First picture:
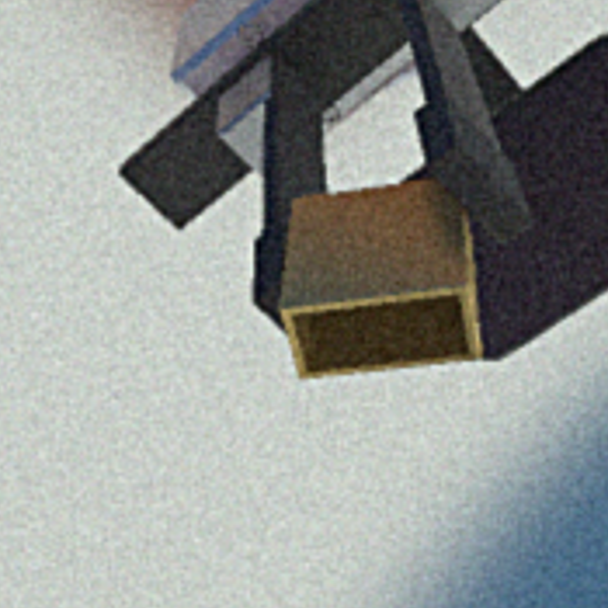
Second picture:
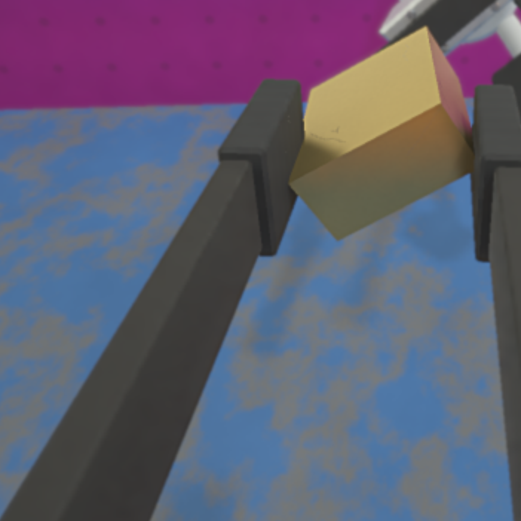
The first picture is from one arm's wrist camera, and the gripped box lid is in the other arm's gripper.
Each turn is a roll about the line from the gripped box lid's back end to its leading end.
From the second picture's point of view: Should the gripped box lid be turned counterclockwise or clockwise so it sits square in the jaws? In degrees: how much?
clockwise, 30.2 deg
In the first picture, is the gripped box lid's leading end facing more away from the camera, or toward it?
toward
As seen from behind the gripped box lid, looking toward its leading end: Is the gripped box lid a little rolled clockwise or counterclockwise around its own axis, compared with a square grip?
counterclockwise
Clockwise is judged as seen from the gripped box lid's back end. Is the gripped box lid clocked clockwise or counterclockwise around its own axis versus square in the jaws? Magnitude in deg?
counterclockwise, 30.2 deg
